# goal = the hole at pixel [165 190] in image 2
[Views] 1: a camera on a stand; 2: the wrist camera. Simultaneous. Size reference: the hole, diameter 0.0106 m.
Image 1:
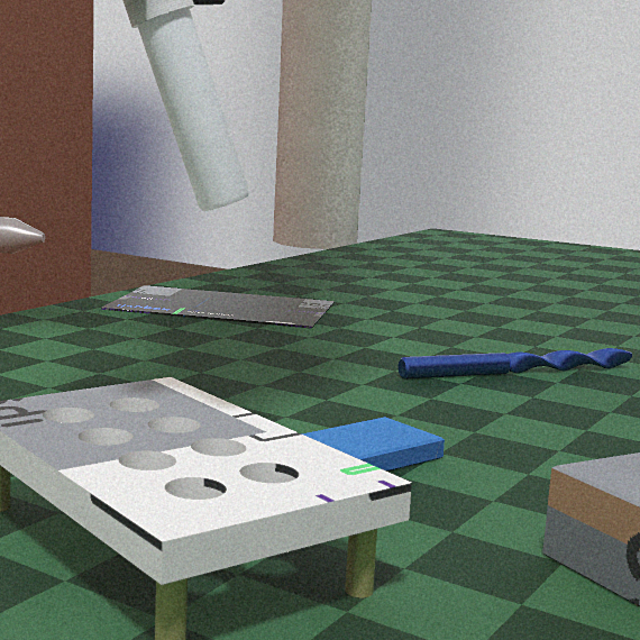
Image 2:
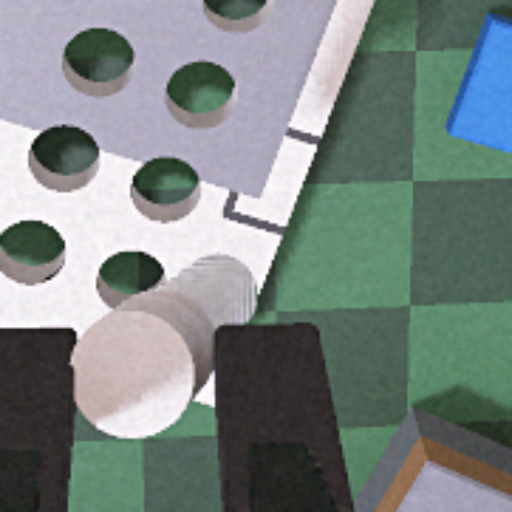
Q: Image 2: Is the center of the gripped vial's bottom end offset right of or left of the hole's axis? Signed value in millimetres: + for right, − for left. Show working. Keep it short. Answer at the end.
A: Leading end at [219, 293], hole at [165, 190]
Gap along the axis ≈ 45.4 mm
Pushed straight in, it lands at [208, 158]
Its miss has a component of 43.6 px right
Scale that way ≈ 6.76 px/mm
Offset = 43.6 / 6.76 = 6.4 mm
So: 6.4
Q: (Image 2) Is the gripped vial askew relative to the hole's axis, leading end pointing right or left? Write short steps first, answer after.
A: Leading end at [219, 293]
30 mm back along its center line: [171, 337]
If it were straight, that would be at [229, 417]
The difference has a component of 54.5 px left
At about 9.49 px/mm, that's 54.5 / 9.49 = 5.7 mm
Its tail end leans asin(5.7 / 30) = 11° that way, so its leading end points right
So: right
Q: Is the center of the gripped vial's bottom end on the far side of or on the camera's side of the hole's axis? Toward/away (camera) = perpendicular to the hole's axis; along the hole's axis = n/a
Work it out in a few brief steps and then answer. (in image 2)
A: Image 2: leading end at [219, 293], hole at [165, 190]
Image 1: leading end at [225, 203], hole at [218, 447]
Let g be the gap along the axis, d the offset away from image 2's camera, and s the offset to the right in image 2
s ≈ 6.5 mm
In image 2 it looks 12.8 mm out along the axis: 0.38 g + 0.92 d - 0.03 s = 12.8
In image 1 it looks 45.5 mm out along the axis: 0.95 g - 0.17 d + 0.27 s = 45.5
Solving: g = 45.2 mm, d = -4.6 mm
So: camera's side
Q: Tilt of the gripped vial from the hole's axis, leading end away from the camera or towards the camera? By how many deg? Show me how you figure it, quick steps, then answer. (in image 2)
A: Leading end at [219, 293]
30 mm back along its center line: [171, 337]
If it were straight, that would be at [229, 417]
The difference has a component of 75.1 px towards the camera
At about 8.48 px/mm, that's 75.1 / 8.48 = 8.9 mm
Its tail end leans asin(8.9 / 30) = 17° that way, so its leading end points away from the camera
So: 17° away
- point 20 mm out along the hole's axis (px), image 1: [222, 344]
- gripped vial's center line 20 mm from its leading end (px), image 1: [191, 100]
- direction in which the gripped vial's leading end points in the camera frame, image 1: [0.32, 0.93, 0.19]
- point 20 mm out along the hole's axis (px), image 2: [166, 245]
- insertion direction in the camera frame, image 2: [-0.12, -0.27, 0.95]
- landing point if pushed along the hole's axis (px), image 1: [217, 434]
